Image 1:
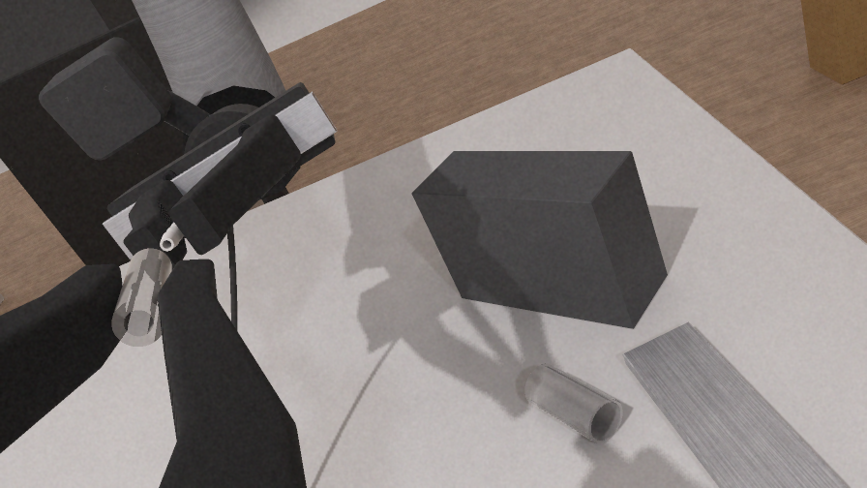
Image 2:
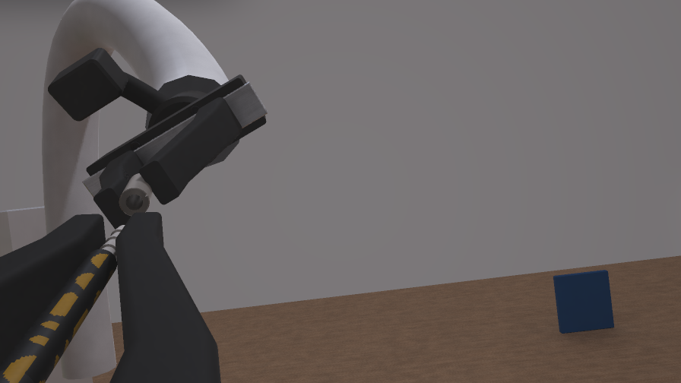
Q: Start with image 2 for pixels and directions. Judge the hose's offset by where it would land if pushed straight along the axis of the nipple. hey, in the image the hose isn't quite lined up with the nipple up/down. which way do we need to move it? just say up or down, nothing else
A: down
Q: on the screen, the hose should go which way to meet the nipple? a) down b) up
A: a
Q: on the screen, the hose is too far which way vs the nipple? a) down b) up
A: b
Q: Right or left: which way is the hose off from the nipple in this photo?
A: It's off to the left.
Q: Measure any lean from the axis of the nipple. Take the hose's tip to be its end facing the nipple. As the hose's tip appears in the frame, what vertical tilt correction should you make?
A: Tip tilted down
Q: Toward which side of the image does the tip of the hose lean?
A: Right
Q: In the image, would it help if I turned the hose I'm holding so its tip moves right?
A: No
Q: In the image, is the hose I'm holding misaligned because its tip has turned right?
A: Yes
